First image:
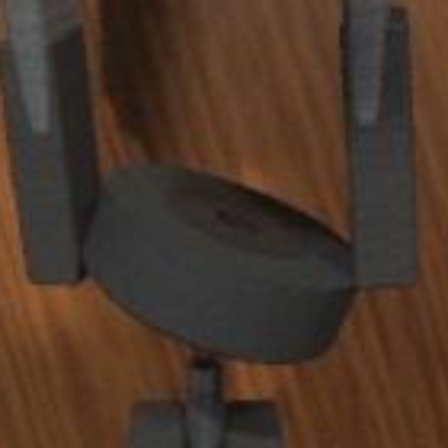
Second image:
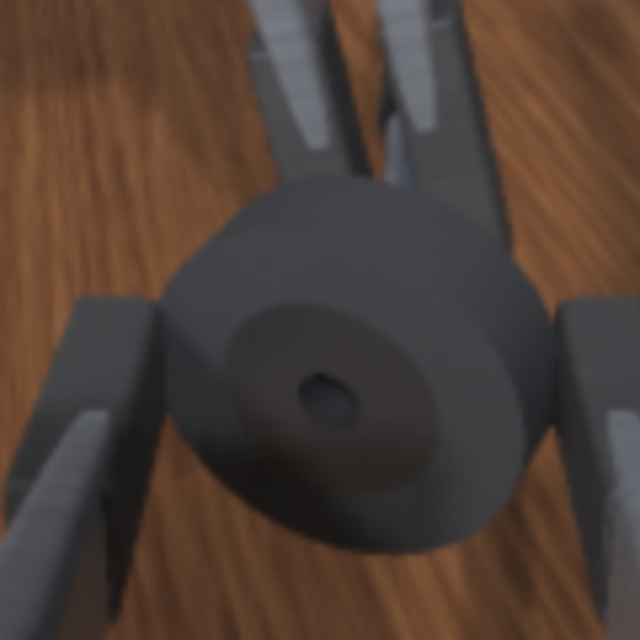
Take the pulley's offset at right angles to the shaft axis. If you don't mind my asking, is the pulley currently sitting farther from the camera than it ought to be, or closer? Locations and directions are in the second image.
closer

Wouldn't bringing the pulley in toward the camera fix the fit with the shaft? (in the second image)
No

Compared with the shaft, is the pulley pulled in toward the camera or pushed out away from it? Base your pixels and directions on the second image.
Pulled in

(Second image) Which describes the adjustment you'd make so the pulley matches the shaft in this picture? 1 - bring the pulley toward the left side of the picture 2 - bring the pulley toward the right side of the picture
2

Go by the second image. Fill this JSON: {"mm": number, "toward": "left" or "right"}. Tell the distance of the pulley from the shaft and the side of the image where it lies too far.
{"mm": 2, "toward": "left"}

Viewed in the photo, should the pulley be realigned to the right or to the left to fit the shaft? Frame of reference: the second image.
Right

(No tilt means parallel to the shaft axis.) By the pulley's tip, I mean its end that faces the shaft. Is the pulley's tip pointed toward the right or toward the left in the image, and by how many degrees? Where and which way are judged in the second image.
Toward the right, 21°

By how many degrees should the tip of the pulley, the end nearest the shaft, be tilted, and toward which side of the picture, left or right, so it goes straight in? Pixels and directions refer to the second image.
21° to the left

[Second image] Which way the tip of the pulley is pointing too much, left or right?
It points too much to the right.
